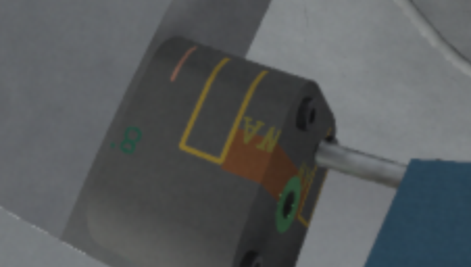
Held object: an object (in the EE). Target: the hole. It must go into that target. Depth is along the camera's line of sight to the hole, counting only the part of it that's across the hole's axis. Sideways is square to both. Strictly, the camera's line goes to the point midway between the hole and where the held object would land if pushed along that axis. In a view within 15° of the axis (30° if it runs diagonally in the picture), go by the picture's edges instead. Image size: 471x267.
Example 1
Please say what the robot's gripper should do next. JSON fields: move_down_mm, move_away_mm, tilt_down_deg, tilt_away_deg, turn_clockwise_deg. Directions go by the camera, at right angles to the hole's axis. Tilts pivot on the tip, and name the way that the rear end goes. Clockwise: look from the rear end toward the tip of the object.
{"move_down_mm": 9.0, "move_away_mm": -2.7, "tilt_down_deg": 0, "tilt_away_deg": 0, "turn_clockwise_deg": 0}
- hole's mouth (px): [288, 204]
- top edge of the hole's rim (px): [292, 190]
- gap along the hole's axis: 1.1 mm
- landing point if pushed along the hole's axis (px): [310, 149]
